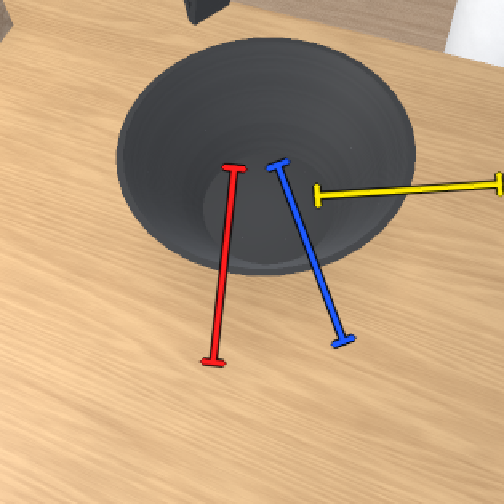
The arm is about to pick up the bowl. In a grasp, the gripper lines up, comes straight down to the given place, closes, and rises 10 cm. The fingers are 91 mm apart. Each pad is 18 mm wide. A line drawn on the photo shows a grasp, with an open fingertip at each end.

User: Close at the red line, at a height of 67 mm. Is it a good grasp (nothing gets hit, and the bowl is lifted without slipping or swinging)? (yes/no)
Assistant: no
